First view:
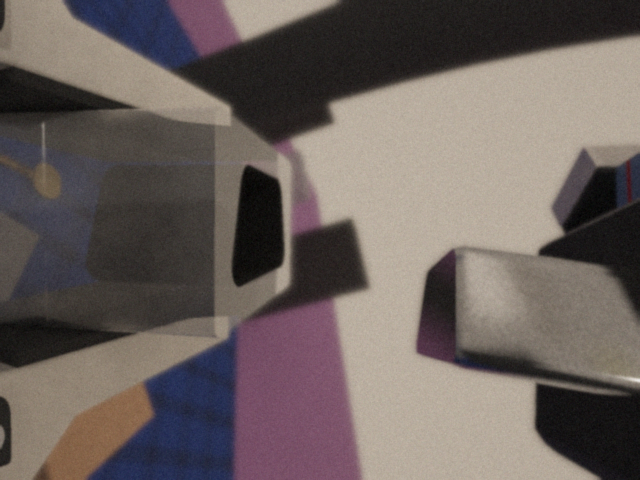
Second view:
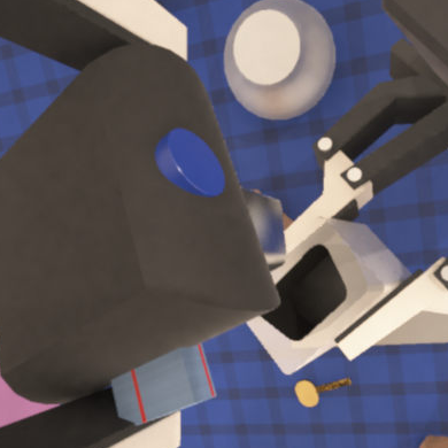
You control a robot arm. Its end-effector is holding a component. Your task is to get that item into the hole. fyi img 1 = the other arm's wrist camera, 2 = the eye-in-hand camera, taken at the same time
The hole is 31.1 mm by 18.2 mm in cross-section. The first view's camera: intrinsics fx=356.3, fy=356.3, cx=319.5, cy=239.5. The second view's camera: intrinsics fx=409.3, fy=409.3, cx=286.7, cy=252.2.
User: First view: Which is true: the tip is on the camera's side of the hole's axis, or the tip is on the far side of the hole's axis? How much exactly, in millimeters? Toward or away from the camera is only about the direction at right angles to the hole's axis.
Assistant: Camera's side, 6.1 mm
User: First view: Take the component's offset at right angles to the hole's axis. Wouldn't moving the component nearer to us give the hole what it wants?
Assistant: No
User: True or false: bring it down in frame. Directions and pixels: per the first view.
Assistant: False
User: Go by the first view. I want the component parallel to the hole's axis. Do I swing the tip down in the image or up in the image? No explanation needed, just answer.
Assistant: Down
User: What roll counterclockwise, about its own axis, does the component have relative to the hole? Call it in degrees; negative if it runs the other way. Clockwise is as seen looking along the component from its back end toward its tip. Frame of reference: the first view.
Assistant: -18
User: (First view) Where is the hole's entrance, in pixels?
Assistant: [265, 224]
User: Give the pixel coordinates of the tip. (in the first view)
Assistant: [434, 307]
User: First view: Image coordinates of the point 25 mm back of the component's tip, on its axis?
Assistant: [619, 337]
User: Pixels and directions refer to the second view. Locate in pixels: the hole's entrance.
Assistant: [303, 297]
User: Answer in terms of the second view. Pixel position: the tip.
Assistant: [245, 252]
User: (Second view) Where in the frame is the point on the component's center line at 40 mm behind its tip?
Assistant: [91, 233]
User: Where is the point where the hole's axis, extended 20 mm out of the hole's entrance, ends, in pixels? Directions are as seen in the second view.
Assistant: [271, 306]
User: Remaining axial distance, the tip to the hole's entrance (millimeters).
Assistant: 28.1 mm
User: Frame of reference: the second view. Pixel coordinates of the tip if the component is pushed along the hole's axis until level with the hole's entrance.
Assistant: [295, 251]
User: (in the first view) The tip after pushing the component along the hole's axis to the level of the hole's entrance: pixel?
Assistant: [250, 298]
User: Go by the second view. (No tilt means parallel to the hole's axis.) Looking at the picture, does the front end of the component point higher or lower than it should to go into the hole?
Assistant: lower
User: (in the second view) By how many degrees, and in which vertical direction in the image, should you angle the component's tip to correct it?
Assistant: 6° up
